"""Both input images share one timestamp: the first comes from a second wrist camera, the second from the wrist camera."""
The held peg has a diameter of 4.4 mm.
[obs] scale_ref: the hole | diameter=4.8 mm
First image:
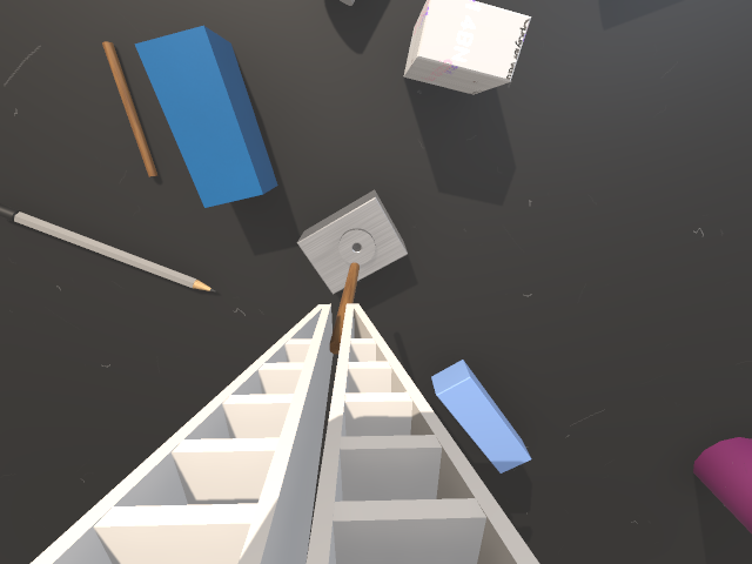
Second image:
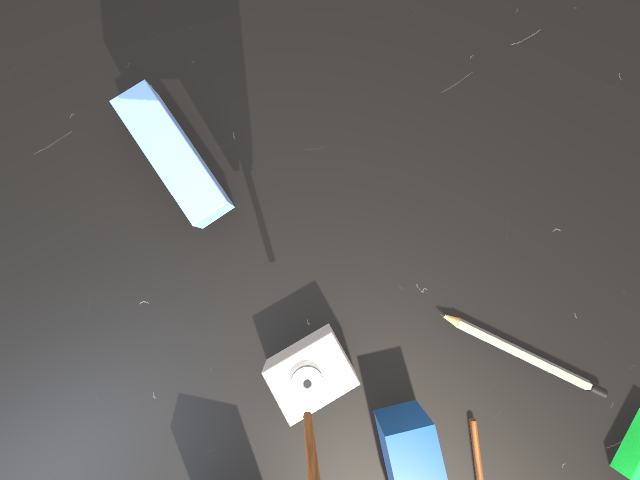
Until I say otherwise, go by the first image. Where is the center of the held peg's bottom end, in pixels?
(354, 267)
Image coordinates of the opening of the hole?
(356, 247)
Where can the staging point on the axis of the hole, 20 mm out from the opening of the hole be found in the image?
(355, 260)
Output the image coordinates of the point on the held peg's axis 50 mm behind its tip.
(341, 325)
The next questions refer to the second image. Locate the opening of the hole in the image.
(307, 384)
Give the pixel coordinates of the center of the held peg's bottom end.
(307, 416)
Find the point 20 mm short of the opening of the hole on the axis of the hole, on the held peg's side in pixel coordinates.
(307, 400)
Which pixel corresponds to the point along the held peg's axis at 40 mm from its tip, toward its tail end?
(313, 476)
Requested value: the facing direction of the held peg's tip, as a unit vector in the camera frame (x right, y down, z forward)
[-0.08, 0.08, 0.99]
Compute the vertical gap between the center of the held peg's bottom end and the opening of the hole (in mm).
32.6 mm
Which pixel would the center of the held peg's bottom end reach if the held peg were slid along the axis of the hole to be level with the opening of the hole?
(307, 387)
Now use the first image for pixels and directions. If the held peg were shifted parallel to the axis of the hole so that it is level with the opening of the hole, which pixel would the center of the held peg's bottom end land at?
(356, 244)
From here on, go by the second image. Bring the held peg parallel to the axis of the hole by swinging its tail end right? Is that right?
no
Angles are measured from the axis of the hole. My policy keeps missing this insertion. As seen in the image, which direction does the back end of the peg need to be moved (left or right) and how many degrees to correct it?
Left, 2.9 degrees
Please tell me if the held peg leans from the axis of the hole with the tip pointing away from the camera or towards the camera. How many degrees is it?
towards, 0.1°
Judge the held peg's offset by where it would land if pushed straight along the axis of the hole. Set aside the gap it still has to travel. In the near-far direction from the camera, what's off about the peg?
It's too far from the camera.
